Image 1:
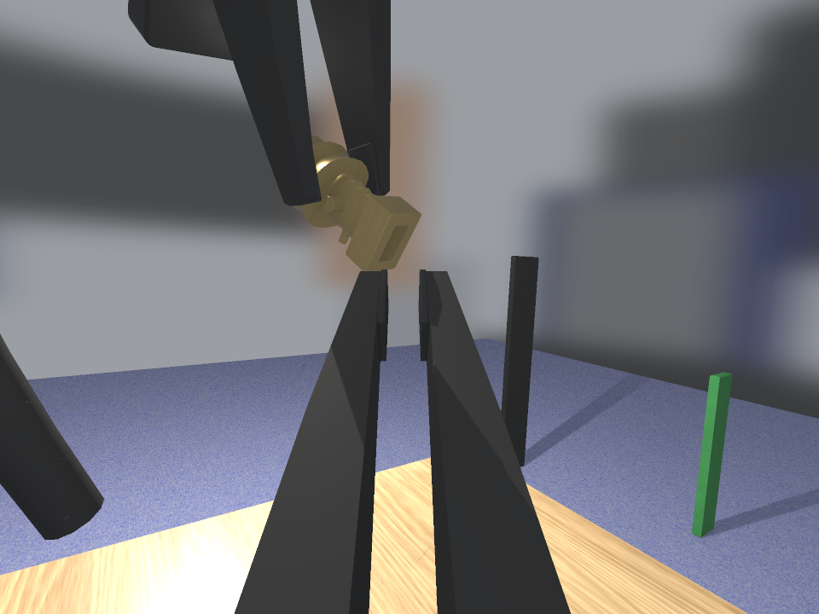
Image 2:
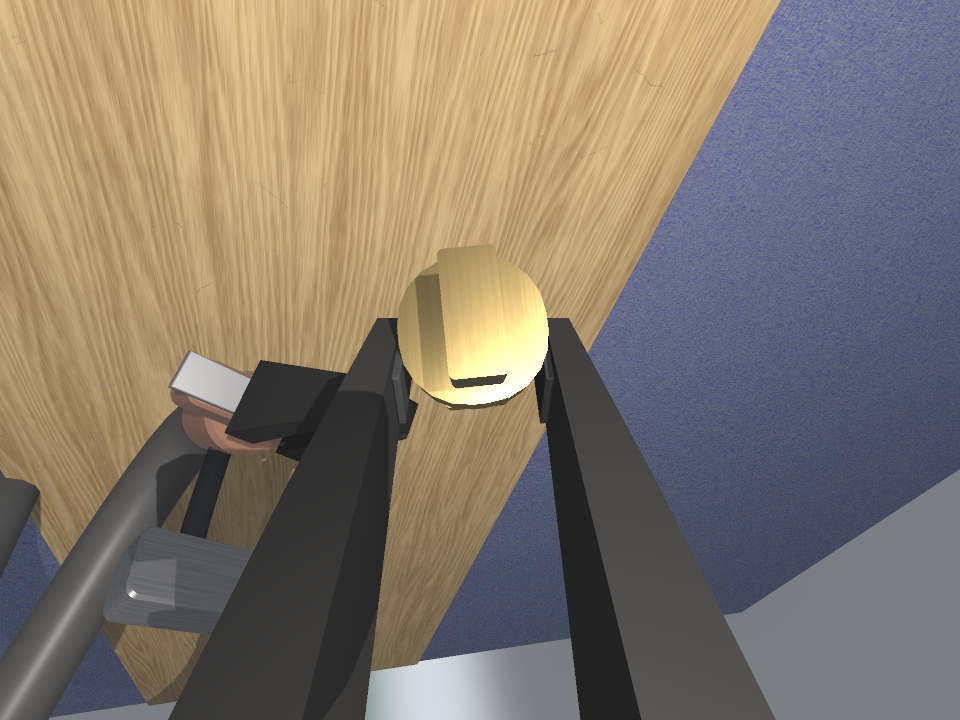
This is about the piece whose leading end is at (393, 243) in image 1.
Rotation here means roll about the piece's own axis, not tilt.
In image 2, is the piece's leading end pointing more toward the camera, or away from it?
Away

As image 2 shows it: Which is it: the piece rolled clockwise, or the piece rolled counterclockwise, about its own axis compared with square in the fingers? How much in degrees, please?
6 degrees counterclockwise

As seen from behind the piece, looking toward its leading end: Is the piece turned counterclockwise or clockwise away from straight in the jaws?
Counterclockwise
